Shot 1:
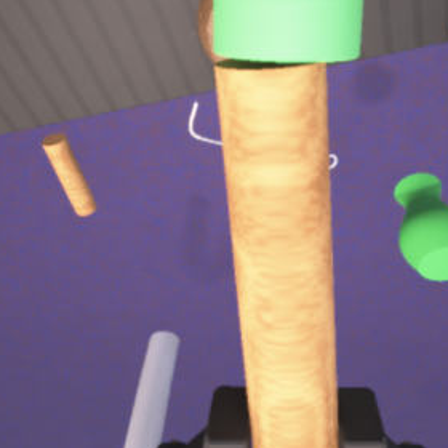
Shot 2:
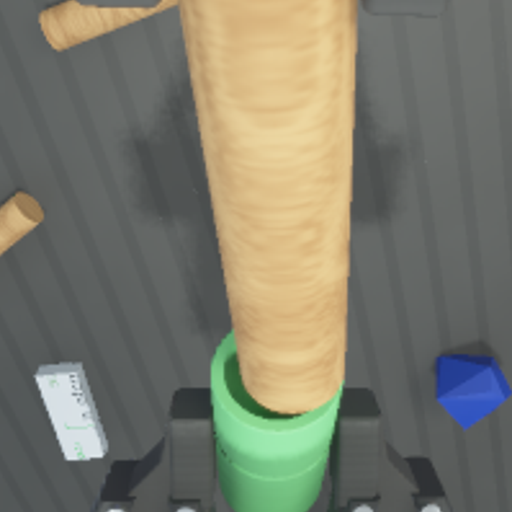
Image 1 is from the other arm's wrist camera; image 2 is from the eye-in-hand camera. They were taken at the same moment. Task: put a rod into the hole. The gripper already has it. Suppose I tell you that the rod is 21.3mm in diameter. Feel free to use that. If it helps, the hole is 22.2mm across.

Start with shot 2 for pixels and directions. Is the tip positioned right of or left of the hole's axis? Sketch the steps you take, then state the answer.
Tip at [292, 365], hole at [277, 369]
Gap along the axis ≈ 1.4 mm
Pushed straight in, it lands at [292, 368]
Its miss has a component of 14.8 px right
Scale that way ≈ 4.86 px/mm
Offset = 14.8 / 4.86 = 3.0 mm
Answer: right
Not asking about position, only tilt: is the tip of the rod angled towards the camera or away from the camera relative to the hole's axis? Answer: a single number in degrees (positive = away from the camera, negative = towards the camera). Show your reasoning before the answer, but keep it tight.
Tip at [292, 365]
50 mm back along its center line: [280, 187]
If it were straight, that would be at [309, 195]
The difference has a component of 7.4 px away from the camera
At about 4.78 px/mm, that's 7.4 / 4.78 = 1.5 mm
Its tail end leans asin(1.5 / 50) = 2° that way, so its tip points towards the camera
Answer: -2
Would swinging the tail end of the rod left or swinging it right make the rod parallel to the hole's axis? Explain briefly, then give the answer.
Tip at [292, 365]
50 mm back along its center line: [280, 187]
If it were straight, that would be at [309, 195]
The difference has a component of 28.9 px left
At about 6.62 px/mm, that's 28.9 / 6.62 = 4.4 mm
Its tail end leans asin(4.4 / 50) = 5° that way, so its tip points right
Answer: right
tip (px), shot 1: [270, 60]
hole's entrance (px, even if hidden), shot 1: [286, 54]
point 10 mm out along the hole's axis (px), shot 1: [285, 105]
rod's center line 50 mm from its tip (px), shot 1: [285, 284]
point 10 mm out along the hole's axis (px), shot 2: [279, 343]
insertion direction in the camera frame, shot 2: [-0.04, 0.66, 0.75]
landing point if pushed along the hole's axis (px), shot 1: [270, 53]
